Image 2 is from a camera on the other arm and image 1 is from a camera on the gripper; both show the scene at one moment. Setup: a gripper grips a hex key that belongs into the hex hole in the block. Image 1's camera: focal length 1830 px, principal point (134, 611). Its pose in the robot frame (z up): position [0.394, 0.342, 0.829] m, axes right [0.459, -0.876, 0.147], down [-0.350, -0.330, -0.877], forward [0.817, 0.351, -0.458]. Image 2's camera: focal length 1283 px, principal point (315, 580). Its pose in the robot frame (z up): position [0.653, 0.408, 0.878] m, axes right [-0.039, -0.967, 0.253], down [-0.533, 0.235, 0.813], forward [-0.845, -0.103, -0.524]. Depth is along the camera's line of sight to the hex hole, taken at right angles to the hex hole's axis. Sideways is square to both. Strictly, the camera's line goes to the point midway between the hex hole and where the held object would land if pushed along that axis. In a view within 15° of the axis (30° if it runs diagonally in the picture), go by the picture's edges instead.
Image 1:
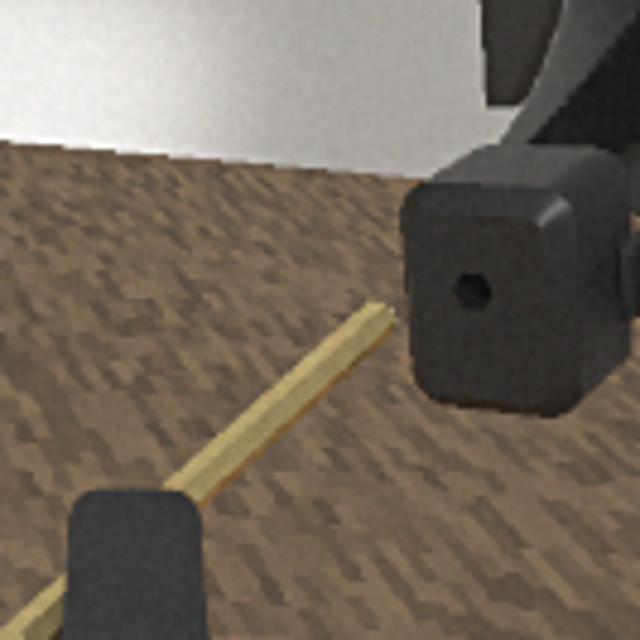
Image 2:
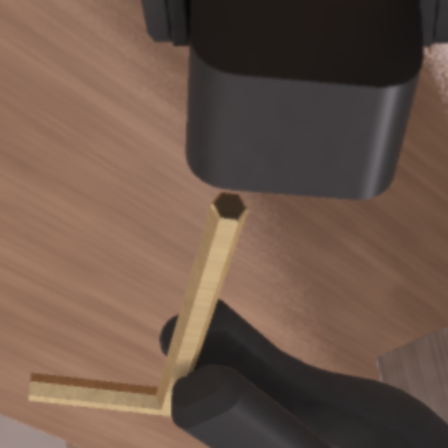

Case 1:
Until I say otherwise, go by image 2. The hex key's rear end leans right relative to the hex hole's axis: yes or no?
no

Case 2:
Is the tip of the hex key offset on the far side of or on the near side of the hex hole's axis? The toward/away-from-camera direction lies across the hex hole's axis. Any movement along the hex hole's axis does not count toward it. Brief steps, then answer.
Image 2: tip at (229, 206), hex hole at (283, 126)
Image 1: tip at (381, 316), hex hole at (473, 291)
Let g be the gap along the axis, d the offset away from image 2's camera, and s the offset to the right in image 2
s ≈ -4.4 mm
In image 2 it looks 8.5 mm out along the axis: 0.69 g - 0.72 d - 0.02 s = 8.5
In image 1 it looks 8.5 mm out along the axis: 0.55 g + 0.45 d - 0.7 s = 8.5
Solving: g = 10.9 mm, d = -1.3 mm
=> near side

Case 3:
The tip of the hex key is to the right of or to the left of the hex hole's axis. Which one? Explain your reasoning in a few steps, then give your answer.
Tip at (229, 206), hex hole at (283, 126)
Gap along the axis ≈ 10.8 mm
Pushed straight in, it lands at (236, 129)
Its miss has a component of 46.4 px left
Scale that way ≈ 10.51 px/mm
Offset = 46.4 / 10.51 = 4.4 mm
=> left

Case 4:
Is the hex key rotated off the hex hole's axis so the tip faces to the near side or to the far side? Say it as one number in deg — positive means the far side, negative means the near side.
-10
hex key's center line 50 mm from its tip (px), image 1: (53, 613)
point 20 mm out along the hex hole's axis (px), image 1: (377, 363)
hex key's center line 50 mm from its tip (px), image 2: (172, 387)
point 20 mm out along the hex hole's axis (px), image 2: (265, 259)
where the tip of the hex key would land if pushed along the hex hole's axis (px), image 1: (432, 280)

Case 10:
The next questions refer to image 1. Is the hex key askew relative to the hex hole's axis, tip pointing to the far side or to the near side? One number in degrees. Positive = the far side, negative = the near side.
-11

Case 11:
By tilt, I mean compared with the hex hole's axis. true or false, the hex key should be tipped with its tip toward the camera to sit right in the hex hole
false

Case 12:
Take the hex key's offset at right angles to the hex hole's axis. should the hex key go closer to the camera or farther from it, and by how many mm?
closer to the camera, 3.1 mm

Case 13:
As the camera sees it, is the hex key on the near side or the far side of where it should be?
the far side
